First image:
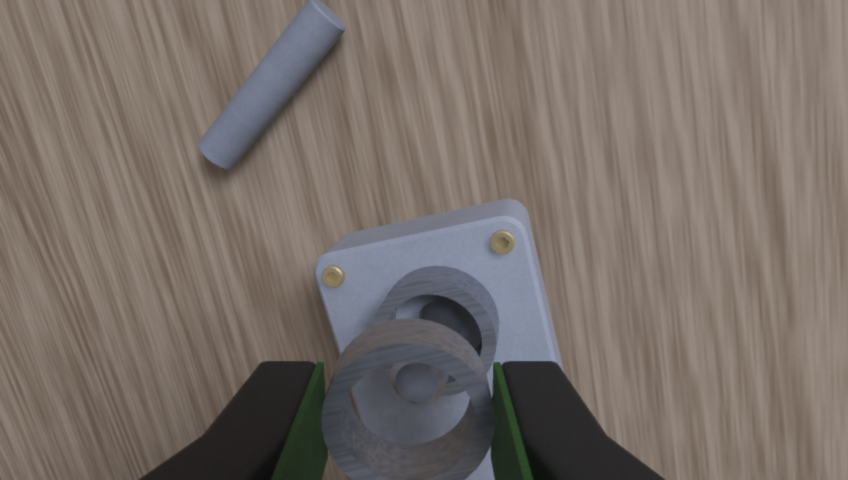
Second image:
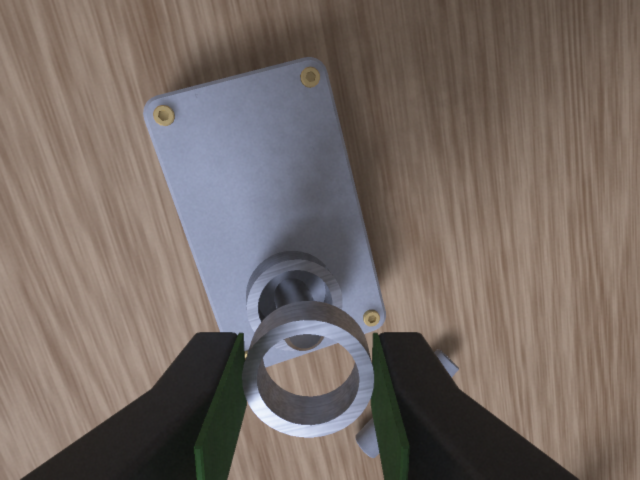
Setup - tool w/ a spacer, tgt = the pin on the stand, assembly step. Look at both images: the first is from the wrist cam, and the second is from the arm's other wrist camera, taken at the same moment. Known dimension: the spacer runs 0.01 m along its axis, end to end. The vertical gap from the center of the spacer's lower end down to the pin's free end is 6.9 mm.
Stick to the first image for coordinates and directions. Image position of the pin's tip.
(416, 383)
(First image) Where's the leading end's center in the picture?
(409, 390)
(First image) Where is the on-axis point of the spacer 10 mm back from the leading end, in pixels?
(408, 422)
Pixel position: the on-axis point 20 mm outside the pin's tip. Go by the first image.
(391, 448)
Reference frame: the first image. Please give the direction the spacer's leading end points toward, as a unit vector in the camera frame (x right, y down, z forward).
[0.00, -0.25, 0.97]
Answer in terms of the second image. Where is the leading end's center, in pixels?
(309, 355)
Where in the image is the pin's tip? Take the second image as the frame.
(305, 333)
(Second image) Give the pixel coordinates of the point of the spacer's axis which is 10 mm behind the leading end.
(308, 379)
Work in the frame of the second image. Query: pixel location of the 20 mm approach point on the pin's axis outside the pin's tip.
(320, 374)
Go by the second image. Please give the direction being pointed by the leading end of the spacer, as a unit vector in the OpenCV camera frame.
[0.00, -0.25, 0.97]
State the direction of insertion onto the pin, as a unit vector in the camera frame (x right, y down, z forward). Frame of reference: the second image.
[-0.18, -0.22, 0.96]
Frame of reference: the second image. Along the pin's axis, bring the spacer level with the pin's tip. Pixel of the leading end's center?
(304, 342)
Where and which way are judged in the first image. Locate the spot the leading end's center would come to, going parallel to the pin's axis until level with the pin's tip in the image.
(417, 371)
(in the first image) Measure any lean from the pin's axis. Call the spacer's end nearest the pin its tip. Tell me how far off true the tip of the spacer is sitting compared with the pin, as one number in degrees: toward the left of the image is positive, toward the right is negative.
9°
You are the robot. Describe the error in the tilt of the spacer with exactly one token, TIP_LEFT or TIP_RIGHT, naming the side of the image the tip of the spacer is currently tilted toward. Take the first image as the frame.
TIP_LEFT
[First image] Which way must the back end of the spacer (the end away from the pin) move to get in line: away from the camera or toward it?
Away from the camera
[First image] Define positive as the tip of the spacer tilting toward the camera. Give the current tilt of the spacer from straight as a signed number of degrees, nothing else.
-5
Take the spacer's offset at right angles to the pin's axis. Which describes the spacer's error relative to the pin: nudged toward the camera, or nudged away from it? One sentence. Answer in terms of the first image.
It's nudged toward the camera.
